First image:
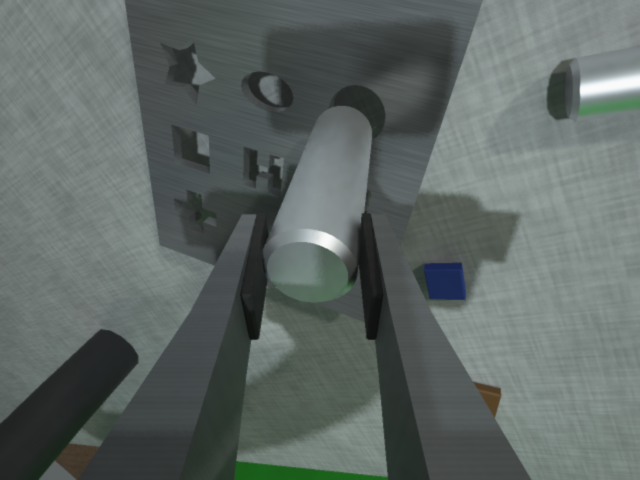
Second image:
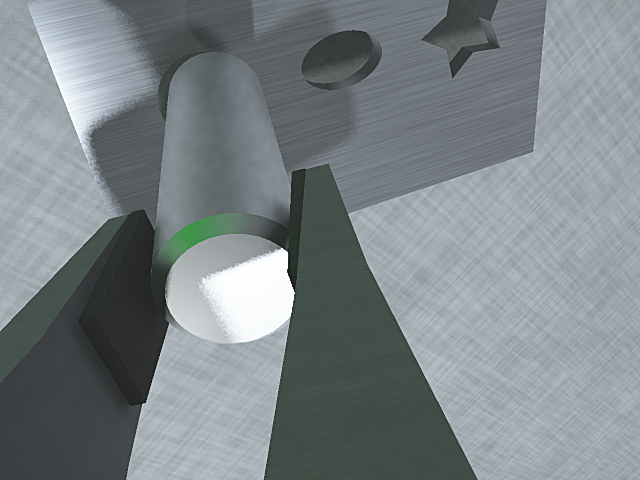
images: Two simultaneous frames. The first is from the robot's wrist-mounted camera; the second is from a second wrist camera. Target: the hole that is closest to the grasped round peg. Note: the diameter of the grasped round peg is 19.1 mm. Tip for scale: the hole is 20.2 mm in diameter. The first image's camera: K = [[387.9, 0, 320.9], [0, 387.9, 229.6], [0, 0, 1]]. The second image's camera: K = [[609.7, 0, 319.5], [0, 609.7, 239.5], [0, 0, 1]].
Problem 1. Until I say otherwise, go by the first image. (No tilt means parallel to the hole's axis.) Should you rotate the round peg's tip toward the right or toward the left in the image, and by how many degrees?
Toward the right, 12°
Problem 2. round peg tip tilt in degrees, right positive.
-12
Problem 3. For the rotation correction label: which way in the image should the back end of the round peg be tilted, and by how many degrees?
Left, 12°
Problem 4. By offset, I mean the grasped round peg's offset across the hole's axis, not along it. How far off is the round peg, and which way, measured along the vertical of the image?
3.0 mm toward the bottom
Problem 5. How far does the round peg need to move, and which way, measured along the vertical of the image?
3.0 mm toward the top
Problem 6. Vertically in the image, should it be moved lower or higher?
Higher
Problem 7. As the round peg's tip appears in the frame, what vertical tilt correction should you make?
Tip tilted down
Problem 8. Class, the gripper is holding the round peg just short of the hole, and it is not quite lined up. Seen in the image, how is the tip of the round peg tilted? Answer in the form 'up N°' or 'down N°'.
up 3°
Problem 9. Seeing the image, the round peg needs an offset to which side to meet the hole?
The right
